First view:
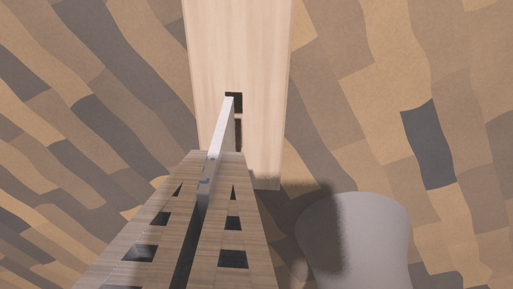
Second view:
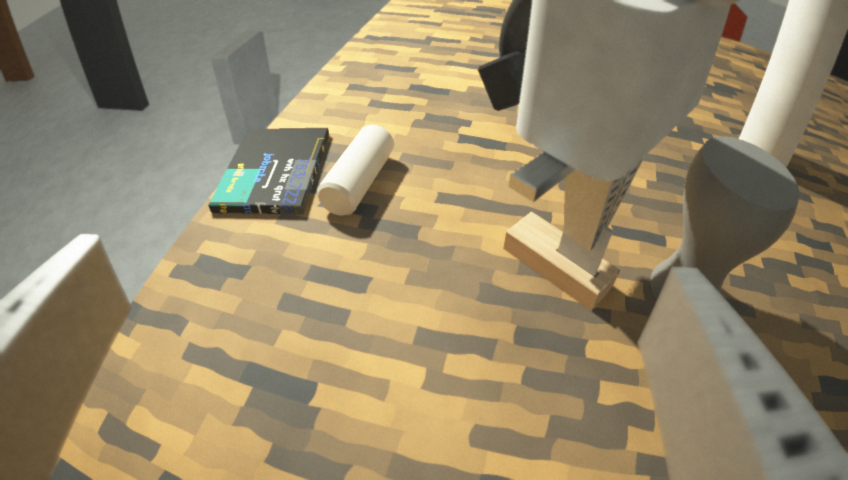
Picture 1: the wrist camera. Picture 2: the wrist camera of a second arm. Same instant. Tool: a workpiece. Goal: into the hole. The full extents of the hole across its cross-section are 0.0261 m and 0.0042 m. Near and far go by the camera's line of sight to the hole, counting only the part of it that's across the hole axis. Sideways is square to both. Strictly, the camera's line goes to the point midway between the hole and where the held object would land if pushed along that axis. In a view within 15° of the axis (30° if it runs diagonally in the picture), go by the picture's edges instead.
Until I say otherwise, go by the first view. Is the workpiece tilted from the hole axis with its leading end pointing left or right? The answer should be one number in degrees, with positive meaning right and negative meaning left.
0
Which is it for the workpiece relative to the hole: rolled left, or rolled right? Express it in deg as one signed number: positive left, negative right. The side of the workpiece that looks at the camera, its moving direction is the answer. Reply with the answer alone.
0
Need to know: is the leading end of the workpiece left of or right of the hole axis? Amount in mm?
Left, 1.0 mm
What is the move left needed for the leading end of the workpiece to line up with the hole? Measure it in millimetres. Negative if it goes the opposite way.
-1.0
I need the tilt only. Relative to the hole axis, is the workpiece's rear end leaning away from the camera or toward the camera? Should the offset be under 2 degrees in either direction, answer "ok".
ok
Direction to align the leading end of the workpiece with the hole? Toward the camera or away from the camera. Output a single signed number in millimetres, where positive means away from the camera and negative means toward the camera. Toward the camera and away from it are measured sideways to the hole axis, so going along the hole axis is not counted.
-0.2
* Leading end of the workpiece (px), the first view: (231, 136)
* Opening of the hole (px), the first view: (235, 136)
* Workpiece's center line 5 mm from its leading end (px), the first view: (228, 148)
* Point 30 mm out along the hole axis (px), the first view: (215, 230)
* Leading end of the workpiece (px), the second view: (576, 262)
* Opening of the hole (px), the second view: (577, 261)
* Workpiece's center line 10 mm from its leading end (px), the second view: (581, 249)
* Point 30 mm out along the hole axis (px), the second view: (591, 220)
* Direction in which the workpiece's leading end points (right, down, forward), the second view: [0.00, 0.69, 0.73]
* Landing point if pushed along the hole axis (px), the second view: (576, 262)
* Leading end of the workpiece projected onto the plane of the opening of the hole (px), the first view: (231, 136)
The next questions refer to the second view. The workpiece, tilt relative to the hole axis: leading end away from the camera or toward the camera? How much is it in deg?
0 degrees
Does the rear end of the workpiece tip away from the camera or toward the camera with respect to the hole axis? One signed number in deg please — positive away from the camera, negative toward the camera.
0
